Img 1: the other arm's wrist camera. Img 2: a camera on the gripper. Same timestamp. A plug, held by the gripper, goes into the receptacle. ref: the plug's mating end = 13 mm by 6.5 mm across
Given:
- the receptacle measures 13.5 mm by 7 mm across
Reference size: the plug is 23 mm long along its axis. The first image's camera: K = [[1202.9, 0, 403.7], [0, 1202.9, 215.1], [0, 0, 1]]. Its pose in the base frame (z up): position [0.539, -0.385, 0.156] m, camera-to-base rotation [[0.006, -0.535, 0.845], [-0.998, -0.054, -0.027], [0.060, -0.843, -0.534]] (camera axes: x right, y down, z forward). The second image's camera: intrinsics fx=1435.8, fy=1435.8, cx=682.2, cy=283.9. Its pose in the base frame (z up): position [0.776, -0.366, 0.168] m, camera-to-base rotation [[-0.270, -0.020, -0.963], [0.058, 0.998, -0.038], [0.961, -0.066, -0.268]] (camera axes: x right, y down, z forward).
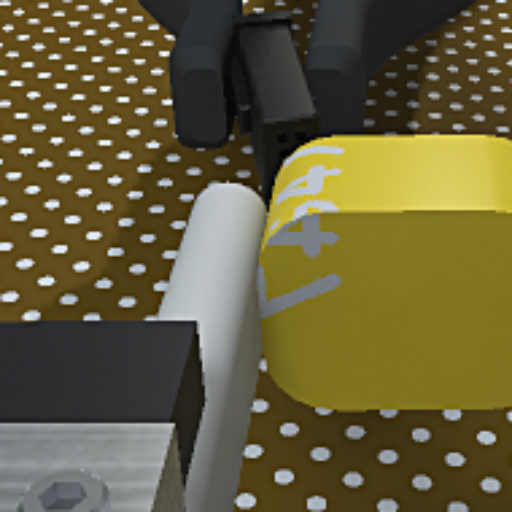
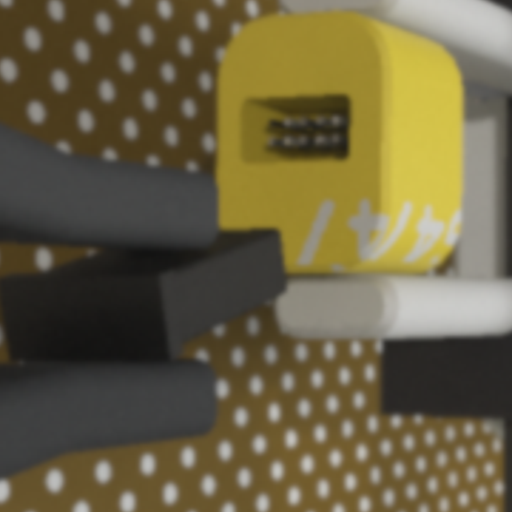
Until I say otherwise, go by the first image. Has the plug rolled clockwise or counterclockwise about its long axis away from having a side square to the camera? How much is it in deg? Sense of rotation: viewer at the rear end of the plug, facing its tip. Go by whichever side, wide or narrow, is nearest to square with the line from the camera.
counterclockwise, 10°
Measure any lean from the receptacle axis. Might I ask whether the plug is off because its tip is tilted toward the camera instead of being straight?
No
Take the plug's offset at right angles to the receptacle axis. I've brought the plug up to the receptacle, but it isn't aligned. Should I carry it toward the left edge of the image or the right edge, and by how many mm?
The right edge, 14.4 mm
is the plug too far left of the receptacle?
yes
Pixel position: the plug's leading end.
(293, 167)
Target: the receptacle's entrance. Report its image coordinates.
(423, 231)
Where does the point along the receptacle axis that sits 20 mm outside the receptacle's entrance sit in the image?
(421, 147)
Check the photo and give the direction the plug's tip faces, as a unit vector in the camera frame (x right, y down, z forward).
[0.23, 0.59, -0.77]
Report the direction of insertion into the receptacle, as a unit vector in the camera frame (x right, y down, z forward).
[0.00, 0.48, -0.88]
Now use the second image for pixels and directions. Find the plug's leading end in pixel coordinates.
(223, 261)
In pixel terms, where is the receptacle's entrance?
(294, 129)
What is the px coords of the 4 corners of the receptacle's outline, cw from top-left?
(241, 98), (350, 93), (350, 160), (240, 163)
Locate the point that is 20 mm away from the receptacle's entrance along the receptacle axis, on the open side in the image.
(168, 103)
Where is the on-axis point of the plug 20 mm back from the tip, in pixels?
(105, 310)
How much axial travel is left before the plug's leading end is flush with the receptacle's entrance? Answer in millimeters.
13.0 mm
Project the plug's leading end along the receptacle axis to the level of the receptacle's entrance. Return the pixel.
(301, 265)
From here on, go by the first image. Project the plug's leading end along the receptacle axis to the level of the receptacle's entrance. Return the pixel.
(282, 224)
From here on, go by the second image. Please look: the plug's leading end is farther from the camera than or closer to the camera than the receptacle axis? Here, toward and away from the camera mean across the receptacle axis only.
closer
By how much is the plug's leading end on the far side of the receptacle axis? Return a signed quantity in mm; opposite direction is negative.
-2.8
